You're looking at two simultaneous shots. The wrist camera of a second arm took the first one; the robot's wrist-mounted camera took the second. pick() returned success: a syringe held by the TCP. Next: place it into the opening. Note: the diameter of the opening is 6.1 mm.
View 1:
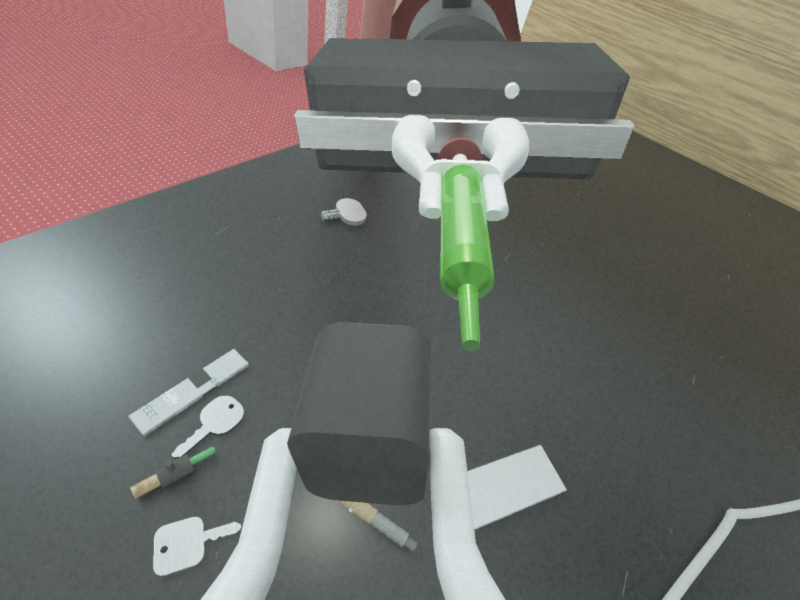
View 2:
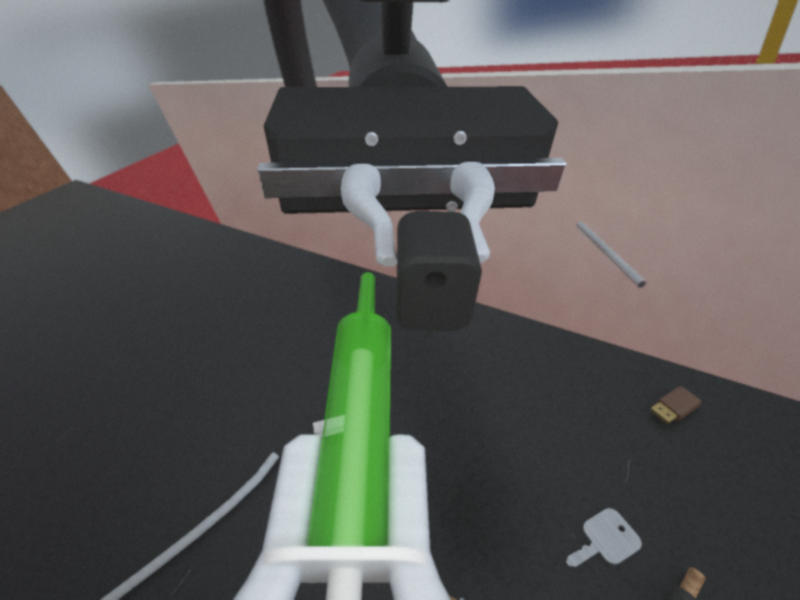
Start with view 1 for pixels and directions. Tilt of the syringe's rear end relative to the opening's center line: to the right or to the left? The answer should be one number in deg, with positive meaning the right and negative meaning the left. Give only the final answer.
0
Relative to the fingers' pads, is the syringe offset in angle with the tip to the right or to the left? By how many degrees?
0°
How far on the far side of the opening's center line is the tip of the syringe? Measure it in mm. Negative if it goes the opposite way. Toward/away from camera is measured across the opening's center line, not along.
-0.4
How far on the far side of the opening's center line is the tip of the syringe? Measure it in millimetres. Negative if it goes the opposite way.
-0.4
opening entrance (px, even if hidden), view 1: (380, 343)
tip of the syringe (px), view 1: (471, 345)
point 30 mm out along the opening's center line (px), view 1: (393, 250)
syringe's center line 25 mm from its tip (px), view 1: (466, 264)
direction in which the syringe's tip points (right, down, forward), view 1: [-0.08, 0.70, -0.71]
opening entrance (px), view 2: (435, 280)
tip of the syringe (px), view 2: (368, 277)
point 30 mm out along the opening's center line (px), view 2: (446, 372)
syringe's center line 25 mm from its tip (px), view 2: (362, 352)
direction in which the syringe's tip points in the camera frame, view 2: [-0.01, -0.70, 0.72]
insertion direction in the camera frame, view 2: [-0.01, -0.69, 0.72]
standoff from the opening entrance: 0.2 mm
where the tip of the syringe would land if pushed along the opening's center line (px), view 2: (368, 277)
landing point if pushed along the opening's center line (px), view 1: (471, 346)
